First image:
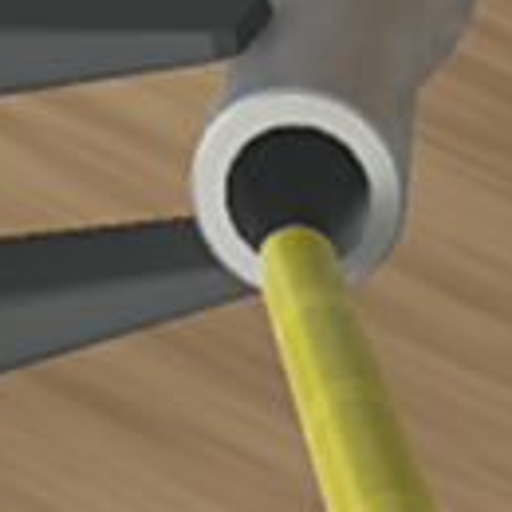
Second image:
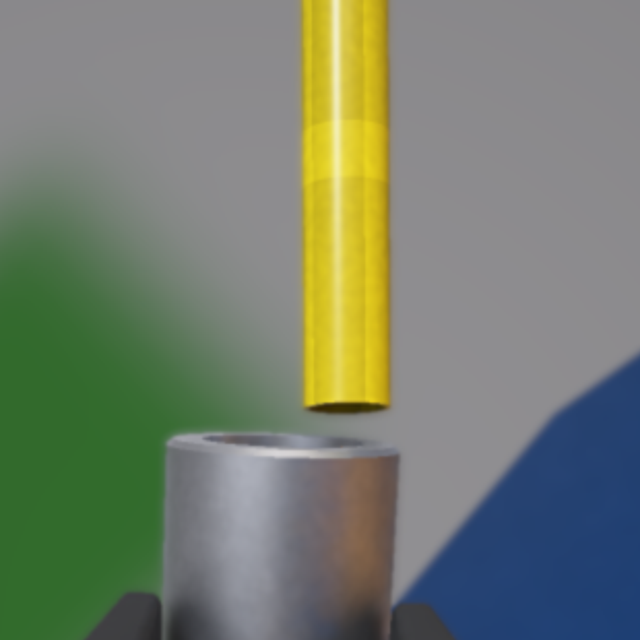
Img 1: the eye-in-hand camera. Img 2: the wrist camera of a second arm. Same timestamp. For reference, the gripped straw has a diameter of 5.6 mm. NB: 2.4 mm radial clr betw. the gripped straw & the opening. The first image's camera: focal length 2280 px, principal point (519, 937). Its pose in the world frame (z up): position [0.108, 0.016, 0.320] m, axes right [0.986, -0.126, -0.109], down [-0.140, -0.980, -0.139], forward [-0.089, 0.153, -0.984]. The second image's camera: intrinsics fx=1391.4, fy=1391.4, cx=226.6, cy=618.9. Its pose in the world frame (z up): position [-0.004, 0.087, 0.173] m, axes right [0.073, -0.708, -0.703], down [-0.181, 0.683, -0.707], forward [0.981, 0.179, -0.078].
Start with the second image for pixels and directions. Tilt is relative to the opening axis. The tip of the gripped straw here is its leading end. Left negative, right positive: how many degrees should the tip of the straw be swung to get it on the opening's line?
-3°
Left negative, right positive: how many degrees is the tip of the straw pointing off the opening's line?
3°
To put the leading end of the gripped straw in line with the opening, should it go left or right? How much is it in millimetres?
Left, 4.0 mm
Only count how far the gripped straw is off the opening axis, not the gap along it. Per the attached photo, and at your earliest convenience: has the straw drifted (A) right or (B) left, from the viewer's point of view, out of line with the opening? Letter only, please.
A
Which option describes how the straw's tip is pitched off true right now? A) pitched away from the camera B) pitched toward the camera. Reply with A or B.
B
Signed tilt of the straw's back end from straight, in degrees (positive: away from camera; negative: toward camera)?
+11°
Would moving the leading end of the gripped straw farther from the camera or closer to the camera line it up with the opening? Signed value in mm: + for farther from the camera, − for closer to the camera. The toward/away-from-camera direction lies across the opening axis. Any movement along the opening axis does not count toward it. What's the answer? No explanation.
0.8
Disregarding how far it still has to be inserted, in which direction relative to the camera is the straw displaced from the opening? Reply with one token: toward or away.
toward
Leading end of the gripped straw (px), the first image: (297, 266)
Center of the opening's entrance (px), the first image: (298, 198)
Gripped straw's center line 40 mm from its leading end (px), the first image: (371, 481)
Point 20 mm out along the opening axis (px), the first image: (274, 314)
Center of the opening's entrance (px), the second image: (283, 440)
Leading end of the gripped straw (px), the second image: (347, 408)
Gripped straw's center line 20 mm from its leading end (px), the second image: (345, 91)
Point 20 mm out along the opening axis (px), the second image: (296, 113)
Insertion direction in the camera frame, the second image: [-0.03, 0.98, 0.20]
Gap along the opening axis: 2.3 mm
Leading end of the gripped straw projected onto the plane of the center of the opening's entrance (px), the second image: (345, 444)
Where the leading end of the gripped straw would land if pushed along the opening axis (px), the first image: (299, 254)
